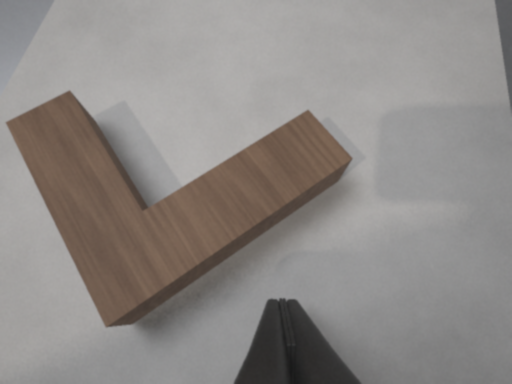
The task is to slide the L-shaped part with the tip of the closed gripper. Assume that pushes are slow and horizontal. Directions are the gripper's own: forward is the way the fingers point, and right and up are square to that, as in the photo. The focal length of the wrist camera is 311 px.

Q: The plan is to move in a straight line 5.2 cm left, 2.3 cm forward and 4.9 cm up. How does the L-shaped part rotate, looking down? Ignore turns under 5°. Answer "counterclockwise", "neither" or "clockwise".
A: neither
